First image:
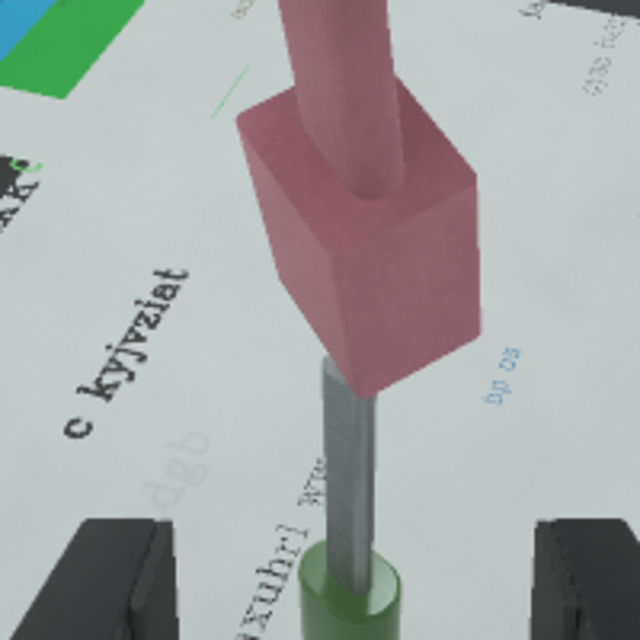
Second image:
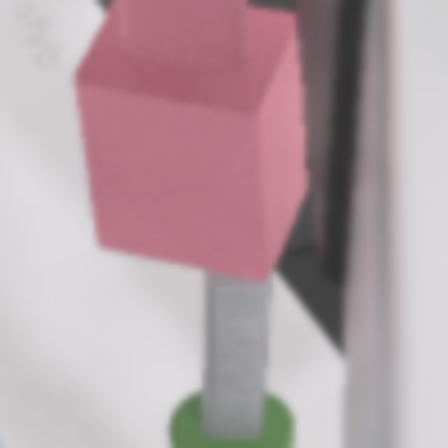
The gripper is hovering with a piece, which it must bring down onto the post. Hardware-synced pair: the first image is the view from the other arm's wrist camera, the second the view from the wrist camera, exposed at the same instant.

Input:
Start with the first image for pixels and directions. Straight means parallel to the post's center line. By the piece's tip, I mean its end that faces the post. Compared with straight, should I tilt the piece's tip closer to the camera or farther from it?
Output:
Closer to the camera.

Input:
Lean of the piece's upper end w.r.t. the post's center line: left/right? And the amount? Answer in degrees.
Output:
6° left

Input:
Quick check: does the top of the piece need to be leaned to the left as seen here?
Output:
No.

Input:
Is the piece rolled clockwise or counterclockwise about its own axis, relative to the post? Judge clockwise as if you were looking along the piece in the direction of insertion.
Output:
Clockwise

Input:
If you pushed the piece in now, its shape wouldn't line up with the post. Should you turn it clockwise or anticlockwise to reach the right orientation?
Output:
Turn it anticlockwise.

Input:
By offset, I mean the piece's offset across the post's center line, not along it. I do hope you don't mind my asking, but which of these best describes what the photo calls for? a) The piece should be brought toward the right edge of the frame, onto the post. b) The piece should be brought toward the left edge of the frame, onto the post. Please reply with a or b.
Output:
b

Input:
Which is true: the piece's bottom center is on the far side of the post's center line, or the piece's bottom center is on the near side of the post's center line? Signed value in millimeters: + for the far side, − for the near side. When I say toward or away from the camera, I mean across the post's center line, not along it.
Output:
-2.0

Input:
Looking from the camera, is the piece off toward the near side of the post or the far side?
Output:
Near side
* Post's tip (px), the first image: [349, 372]
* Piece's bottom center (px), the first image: [378, 305]
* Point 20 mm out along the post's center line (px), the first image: [348, 201]
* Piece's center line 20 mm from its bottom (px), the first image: [353, 147]
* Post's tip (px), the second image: [238, 273]
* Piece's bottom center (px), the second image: [202, 217]
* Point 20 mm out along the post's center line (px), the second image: [243, 159]
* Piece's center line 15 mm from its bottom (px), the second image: [190, 92]
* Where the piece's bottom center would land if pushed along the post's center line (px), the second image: [202, 275]
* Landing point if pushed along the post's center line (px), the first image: [376, 389]
